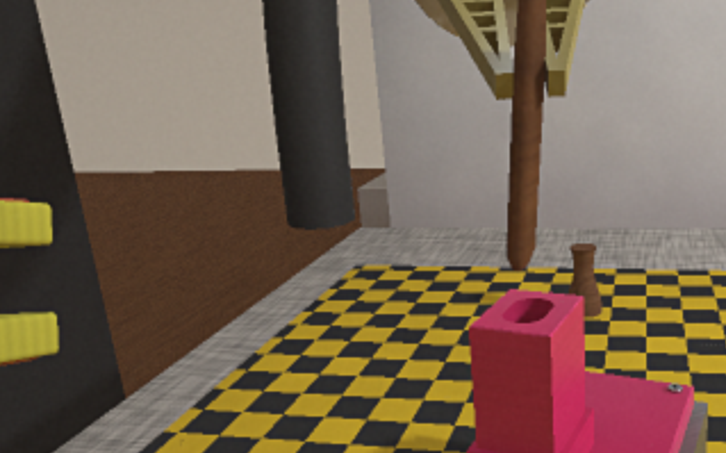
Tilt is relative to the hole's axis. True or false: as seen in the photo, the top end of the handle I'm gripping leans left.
False
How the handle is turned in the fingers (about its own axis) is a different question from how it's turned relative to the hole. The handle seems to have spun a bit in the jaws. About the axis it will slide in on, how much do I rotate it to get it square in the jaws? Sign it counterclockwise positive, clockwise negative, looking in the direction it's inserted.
24.4°
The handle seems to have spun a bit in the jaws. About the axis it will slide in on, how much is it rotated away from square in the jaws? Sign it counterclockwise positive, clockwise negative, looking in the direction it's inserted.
-24.4°
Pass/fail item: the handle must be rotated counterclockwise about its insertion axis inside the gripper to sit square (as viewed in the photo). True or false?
True
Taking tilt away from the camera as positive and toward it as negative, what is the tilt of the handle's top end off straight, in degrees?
-5.6°
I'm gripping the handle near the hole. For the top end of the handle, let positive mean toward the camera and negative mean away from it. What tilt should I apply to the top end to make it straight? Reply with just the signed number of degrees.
-5.6
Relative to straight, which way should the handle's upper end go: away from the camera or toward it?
Its upper end should go away from the camera.
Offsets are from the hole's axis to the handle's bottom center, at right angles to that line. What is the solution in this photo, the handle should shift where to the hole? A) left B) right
B
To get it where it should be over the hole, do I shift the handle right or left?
right
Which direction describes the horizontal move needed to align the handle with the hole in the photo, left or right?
Right
